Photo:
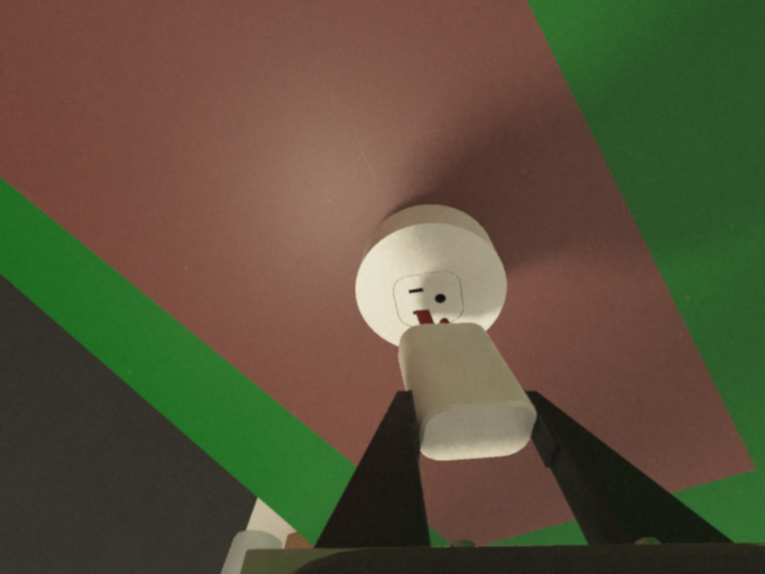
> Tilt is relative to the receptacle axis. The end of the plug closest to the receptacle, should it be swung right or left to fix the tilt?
It should be swung right.

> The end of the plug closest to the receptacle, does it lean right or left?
It leans left.

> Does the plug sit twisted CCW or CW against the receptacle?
It sits twisted 13° CW.

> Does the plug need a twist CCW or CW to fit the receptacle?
It needs a 13° twist CCW.

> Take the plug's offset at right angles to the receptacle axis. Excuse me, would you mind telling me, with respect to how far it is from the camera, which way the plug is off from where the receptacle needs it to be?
Too far from the camera

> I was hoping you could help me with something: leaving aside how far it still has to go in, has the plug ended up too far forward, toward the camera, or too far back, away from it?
back
